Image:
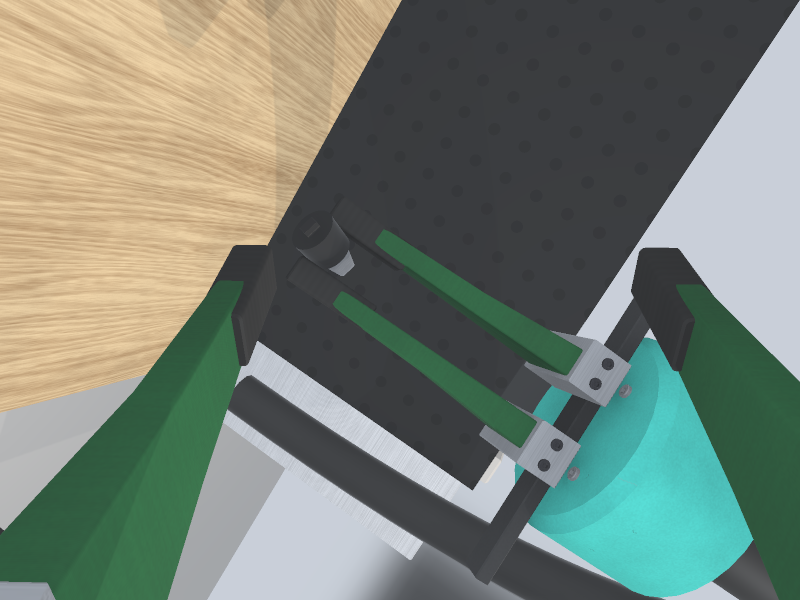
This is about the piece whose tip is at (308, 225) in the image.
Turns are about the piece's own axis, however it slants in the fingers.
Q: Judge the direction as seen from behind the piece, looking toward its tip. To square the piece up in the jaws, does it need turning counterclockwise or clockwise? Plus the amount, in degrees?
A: 13° clockwise
